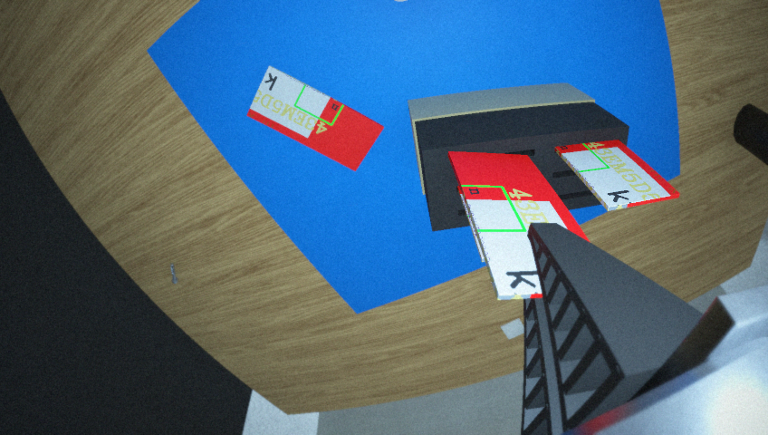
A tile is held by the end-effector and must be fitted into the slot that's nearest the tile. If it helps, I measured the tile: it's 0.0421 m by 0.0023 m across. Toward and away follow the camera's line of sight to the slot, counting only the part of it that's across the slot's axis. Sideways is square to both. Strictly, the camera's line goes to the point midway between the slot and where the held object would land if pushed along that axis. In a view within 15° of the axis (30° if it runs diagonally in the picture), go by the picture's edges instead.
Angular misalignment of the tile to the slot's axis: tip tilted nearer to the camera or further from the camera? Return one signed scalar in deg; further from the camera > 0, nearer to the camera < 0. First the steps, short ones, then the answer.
Tip at [488, 154]
50 mm back along its center line: [520, 211]
If it were straight, that would be at [520, 211]
The difference has a component of 0.0 px further from the camera
At about 1.98 px/mm, that's 0.0 / 1.98 = 0.0 mm
Its back end leans asin(0.0 / 50) = 0° that way
Answer: 0
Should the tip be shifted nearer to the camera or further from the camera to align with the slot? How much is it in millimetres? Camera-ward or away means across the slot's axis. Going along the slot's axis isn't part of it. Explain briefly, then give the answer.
Tip at [488, 154], slot at [495, 157]
Gap along the axis ≈ 2.3 mm
Pushed straight in, it lands at [487, 153]
Its miss has a component of 8.1 px nearer to the camera
Scale that way ≈ 1.7 px/mm
Offset = 8.1 / 1.7 = 4.8 mm
Answer: Further, 4.8 mm
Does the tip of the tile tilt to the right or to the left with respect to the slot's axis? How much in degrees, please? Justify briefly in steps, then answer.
Tip at [488, 154]
50 mm back along its center line: [520, 211]
If it were straight, that would be at [520, 211]
The difference has a component of 0.1 px to the left
At about 2.55 px/mm, that's 0.1 / 2.55 = 0.0 mm
Its back end leans asin(0.0 / 50) = 0° that way
Answer: 0°
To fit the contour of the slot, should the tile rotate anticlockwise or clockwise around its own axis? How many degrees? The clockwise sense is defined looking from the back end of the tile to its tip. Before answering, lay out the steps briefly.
Across its tip, its midline runs from [447, 153] to [526, 156]
Matched to the slot, that would run from [447, 160] to [527, 149]
So it's rolled about 11° clockwise
Answer: Anticlockwise, 11°
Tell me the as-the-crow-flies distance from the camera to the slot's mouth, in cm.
18.7 cm
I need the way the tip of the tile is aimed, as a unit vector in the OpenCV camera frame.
[0.00, -0.57, 0.82]
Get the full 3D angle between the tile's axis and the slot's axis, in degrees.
0°
